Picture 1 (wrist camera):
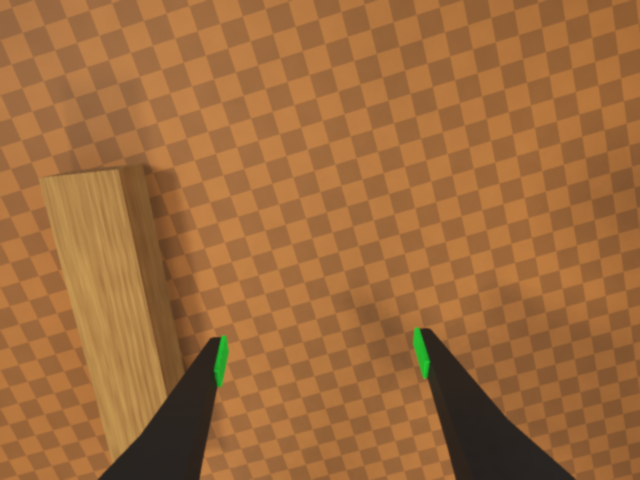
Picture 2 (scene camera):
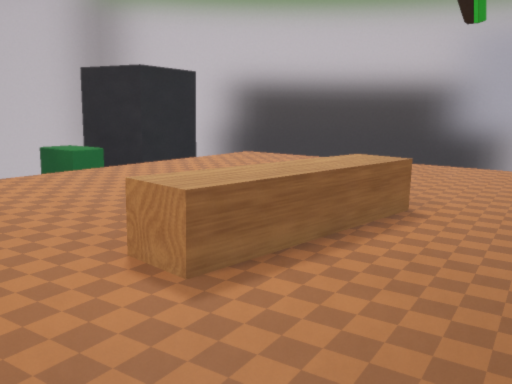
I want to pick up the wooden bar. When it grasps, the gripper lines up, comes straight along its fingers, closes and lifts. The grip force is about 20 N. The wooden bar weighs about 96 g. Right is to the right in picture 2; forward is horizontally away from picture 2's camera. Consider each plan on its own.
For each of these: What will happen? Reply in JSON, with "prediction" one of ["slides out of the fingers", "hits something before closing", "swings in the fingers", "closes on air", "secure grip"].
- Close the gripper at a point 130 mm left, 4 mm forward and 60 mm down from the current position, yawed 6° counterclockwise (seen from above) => {"prediction": "secure grip"}
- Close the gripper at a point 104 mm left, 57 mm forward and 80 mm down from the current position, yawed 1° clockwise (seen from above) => {"prediction": "hits something before closing"}
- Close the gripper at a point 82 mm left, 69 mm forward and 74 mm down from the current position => {"prediction": "secure grip"}
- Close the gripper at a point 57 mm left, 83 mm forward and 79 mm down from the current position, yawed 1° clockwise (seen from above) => {"prediction": "secure grip"}
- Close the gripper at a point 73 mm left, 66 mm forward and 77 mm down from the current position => {"prediction": "secure grip"}
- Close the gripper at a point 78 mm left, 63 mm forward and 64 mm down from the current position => {"prediction": "secure grip"}
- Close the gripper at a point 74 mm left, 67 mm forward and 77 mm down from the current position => {"prediction": "secure grip"}
